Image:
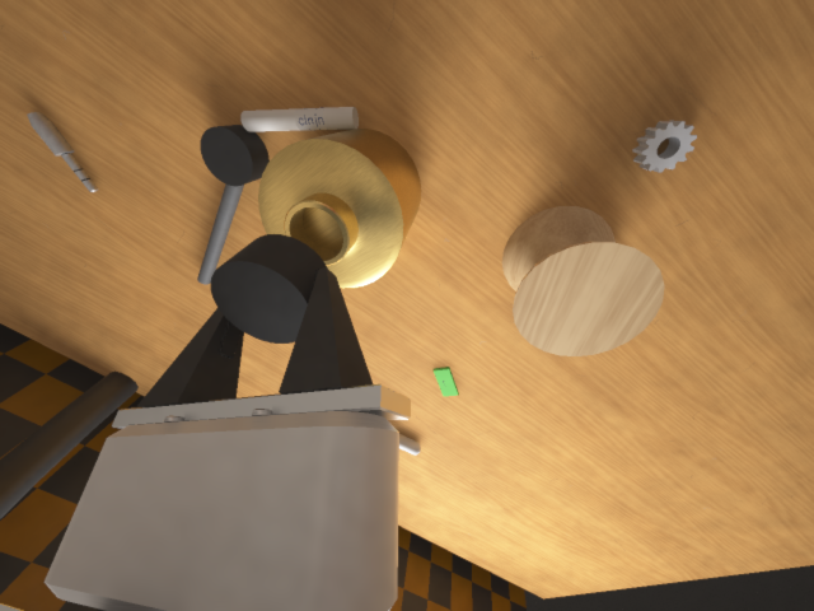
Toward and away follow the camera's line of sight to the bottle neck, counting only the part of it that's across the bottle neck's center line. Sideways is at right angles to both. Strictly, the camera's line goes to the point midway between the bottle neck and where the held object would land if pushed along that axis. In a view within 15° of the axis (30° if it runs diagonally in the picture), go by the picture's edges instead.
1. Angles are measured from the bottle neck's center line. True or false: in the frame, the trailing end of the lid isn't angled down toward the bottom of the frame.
False
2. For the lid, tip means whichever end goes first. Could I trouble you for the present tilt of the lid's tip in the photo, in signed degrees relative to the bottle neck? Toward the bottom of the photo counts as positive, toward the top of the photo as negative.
-3°
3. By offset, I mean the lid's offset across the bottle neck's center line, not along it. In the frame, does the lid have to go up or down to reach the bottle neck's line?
It has to go up in the frame.
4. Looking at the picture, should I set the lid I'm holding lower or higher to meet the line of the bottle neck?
higher
